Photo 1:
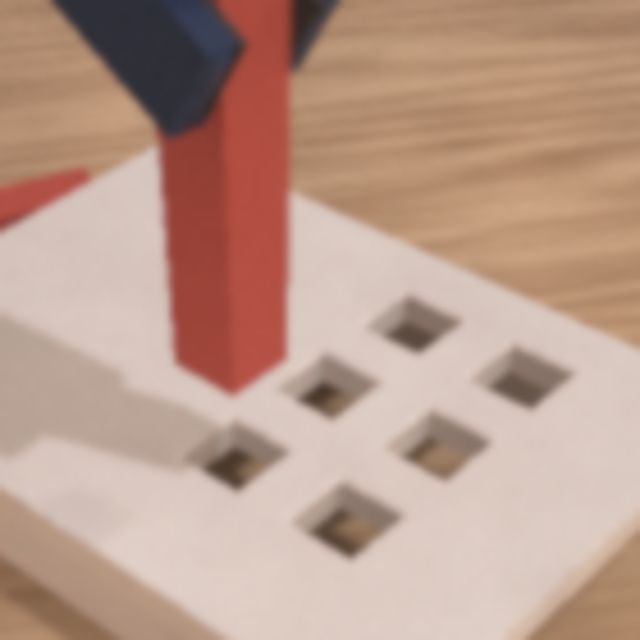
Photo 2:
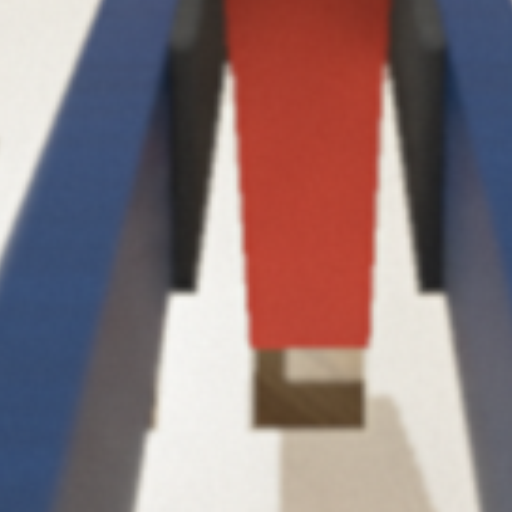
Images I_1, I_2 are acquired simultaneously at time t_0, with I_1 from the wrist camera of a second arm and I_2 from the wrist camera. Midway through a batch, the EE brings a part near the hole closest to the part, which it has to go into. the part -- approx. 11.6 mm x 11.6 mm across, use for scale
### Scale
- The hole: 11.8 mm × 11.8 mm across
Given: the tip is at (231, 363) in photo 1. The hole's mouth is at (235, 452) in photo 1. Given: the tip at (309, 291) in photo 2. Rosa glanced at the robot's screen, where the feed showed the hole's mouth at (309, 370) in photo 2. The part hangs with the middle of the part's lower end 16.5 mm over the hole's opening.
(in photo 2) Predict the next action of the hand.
It's lined up and straight, so push it straight in.
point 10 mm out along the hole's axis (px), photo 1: (233, 400)
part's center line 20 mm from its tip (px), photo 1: (226, 239)
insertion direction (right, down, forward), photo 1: [0.03, 0.67, 0.75]
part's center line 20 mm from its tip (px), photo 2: (308, 176)
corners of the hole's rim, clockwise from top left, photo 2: (254, 316), (364, 316), (367, 428), (251, 428)
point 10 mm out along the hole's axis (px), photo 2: (309, 323)
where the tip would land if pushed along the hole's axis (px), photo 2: (309, 371)
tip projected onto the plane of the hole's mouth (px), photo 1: (234, 452)
